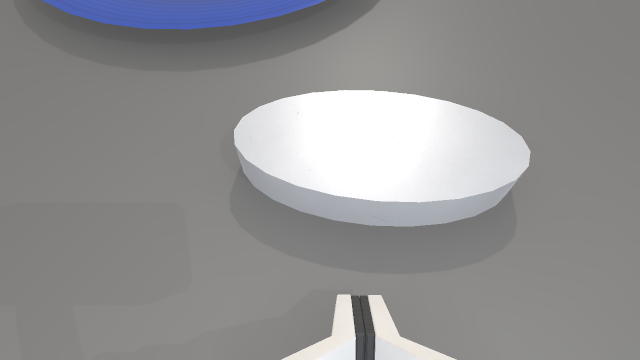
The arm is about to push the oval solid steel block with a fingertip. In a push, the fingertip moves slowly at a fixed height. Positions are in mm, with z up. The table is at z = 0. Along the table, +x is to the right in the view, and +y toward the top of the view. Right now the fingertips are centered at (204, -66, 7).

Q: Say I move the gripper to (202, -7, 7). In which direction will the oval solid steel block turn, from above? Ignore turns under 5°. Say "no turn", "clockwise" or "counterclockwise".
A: clockwise

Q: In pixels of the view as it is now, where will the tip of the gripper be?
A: (346, 165)

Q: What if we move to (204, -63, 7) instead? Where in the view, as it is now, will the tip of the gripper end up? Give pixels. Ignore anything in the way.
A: (357, 312)
